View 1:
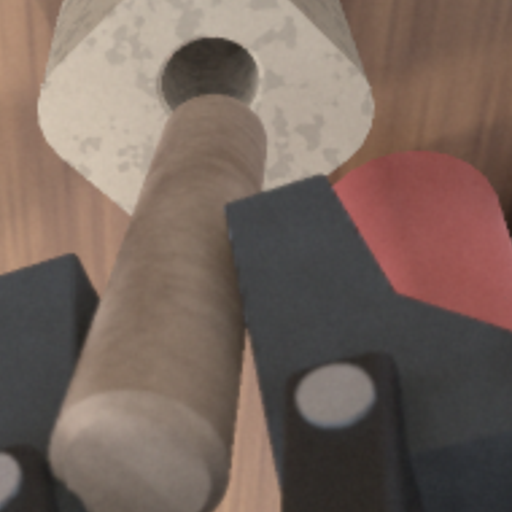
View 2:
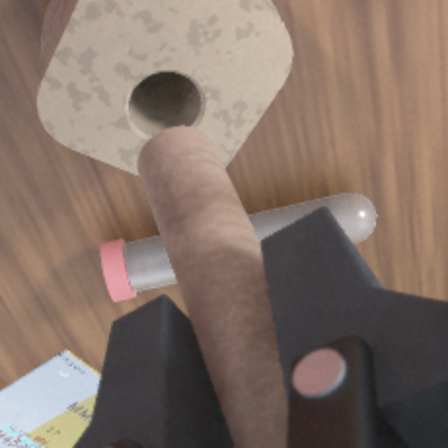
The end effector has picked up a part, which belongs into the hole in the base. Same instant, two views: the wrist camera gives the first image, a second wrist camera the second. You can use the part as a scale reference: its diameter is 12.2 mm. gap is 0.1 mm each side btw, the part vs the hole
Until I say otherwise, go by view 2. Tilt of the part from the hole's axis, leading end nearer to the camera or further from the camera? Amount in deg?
nearer, 6 deg

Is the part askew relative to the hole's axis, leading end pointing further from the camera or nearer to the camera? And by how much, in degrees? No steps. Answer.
nearer, 6 deg

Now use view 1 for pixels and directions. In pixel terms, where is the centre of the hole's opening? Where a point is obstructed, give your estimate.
x=210, y=84

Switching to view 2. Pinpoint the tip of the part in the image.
x=173, y=155

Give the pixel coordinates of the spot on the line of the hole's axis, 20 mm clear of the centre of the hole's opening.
x=177, y=173

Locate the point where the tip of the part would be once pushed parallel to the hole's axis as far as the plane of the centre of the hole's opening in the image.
x=165, y=107

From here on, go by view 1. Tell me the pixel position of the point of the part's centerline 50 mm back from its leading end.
x=157, y=384

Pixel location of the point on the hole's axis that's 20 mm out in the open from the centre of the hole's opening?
x=215, y=161

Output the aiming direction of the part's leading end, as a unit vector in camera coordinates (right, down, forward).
[0.24, -0.47, 0.85]

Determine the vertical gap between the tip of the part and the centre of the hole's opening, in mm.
15.0 mm

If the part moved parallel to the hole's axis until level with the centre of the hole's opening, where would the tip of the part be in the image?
x=210, y=85

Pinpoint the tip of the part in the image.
x=214, y=141

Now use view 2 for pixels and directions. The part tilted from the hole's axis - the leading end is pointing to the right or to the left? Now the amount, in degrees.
left, 8 deg

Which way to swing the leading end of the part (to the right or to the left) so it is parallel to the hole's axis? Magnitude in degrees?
right, 8 deg

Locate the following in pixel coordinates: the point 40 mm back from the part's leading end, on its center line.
x=256, y=353

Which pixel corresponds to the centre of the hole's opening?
x=165, y=107

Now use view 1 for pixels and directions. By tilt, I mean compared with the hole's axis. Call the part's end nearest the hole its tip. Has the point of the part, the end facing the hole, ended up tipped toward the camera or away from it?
Away from it

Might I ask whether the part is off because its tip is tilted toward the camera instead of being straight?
No
